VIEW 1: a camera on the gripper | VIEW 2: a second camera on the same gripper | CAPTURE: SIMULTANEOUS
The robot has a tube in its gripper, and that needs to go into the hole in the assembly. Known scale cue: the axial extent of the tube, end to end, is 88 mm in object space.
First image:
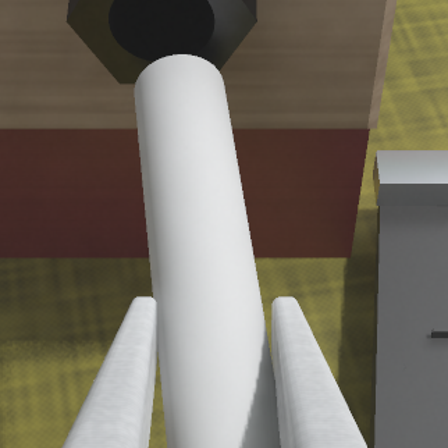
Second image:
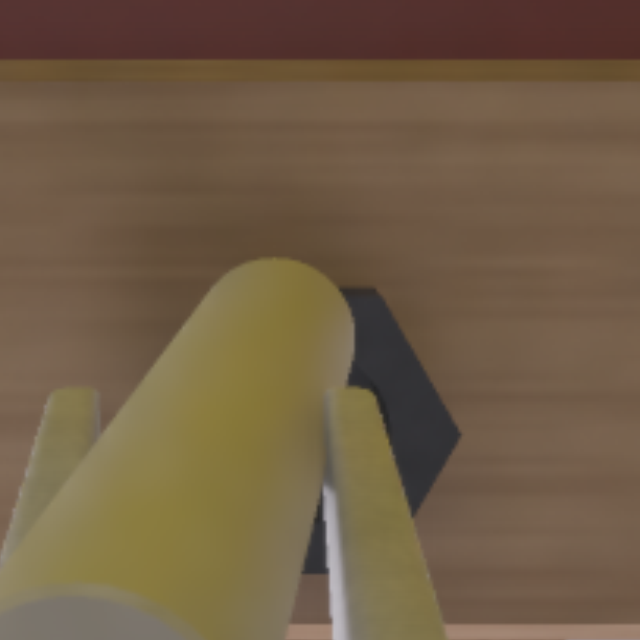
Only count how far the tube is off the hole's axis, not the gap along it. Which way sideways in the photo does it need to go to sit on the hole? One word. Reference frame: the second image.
right

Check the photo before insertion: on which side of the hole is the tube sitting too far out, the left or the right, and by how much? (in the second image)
The left, 2.1 mm

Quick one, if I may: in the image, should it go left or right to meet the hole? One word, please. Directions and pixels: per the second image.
right

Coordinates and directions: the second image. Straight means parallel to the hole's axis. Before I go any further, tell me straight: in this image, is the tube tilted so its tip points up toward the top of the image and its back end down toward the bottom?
Yes

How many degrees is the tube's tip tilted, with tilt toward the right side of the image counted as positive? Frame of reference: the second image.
6°

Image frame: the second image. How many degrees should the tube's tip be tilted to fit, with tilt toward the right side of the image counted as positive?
-6°

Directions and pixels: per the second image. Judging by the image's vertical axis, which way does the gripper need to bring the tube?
Down

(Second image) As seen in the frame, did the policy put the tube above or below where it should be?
Above

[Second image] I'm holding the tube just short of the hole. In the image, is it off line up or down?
up
